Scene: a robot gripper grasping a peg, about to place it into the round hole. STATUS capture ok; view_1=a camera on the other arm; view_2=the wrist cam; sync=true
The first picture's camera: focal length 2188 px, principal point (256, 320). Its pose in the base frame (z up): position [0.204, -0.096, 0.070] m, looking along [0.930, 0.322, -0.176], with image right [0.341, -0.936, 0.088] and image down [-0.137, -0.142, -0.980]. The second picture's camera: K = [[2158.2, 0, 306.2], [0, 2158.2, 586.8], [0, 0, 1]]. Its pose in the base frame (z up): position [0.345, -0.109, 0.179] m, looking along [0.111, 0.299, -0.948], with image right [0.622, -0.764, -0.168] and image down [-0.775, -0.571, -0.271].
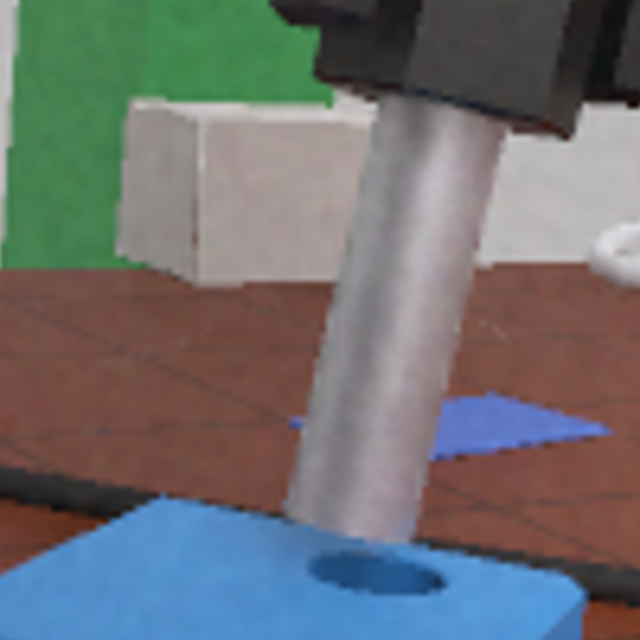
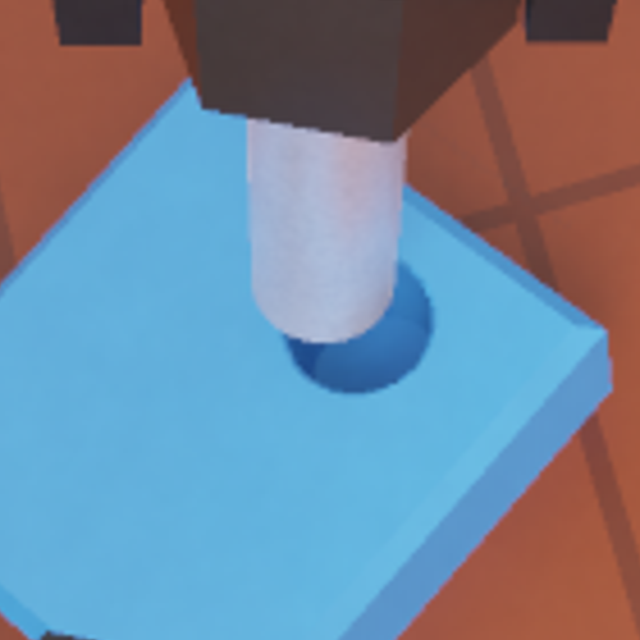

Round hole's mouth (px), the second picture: (358, 321)
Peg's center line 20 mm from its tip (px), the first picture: (397, 308)
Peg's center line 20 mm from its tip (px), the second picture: (326, 144)
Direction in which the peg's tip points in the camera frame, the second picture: [-0.01, 0.35, 0.94]
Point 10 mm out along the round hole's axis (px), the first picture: (389, 463)
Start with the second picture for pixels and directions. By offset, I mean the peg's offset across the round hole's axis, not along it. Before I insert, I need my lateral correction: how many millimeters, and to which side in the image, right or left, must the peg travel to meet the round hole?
1.4 mm, right
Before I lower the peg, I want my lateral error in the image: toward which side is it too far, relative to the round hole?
The left.
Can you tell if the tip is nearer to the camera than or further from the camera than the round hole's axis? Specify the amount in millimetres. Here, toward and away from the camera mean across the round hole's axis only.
3.1 mm further
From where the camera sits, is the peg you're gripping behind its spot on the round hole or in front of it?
Behind
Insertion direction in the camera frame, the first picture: [-0.09, 0.98, 0.18]
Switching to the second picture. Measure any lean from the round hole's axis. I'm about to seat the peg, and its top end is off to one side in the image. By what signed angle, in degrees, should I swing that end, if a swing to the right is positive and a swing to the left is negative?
-11°
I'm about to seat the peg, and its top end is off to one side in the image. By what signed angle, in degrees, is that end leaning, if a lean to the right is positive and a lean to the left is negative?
11°
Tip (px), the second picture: (323, 278)
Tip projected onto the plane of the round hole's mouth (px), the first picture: (343, 564)
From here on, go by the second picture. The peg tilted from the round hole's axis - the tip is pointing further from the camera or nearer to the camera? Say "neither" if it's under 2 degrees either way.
neither
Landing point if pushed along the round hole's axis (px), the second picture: (329, 296)
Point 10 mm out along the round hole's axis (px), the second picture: (339, 272)
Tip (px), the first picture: (347, 527)
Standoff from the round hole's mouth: 3.5 mm
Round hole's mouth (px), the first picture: (378, 572)
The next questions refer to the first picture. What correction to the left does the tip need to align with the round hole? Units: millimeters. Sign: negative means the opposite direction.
-3.1
